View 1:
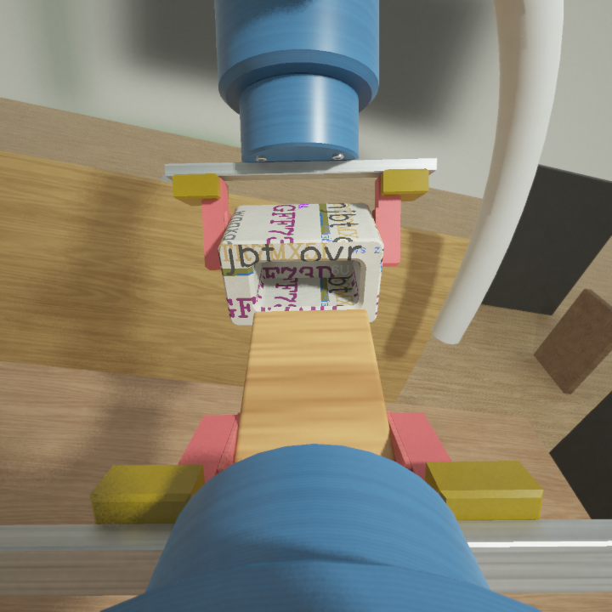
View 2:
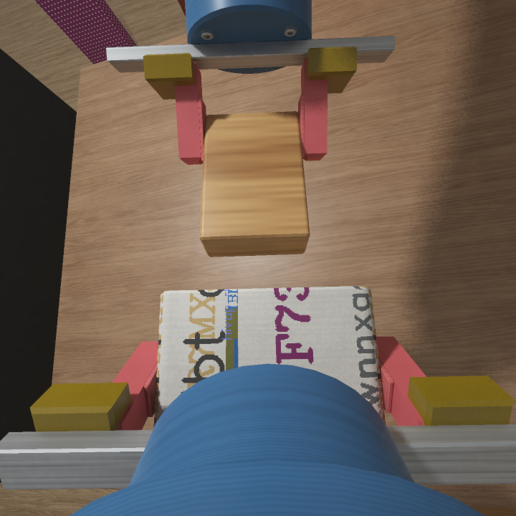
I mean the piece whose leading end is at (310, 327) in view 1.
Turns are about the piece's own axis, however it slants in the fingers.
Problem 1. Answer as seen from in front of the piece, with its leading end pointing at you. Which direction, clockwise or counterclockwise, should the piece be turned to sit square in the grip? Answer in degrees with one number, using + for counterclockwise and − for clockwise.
0
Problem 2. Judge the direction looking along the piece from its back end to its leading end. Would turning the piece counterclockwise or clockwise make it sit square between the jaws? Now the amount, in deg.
0°
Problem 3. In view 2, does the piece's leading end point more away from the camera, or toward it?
Toward
